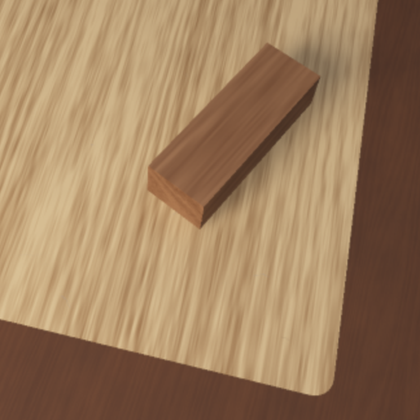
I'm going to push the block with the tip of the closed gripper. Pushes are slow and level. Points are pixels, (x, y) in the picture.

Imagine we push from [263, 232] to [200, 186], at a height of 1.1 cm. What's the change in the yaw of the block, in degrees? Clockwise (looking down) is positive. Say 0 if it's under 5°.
28
